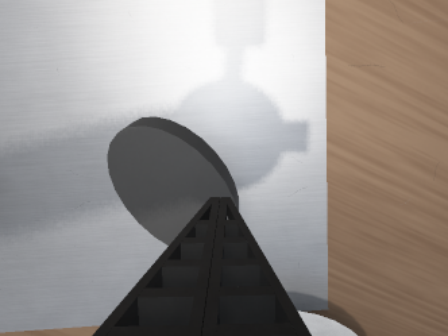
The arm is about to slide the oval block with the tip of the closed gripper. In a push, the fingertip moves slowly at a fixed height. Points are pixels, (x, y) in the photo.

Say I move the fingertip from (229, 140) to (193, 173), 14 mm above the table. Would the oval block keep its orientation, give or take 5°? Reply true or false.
true
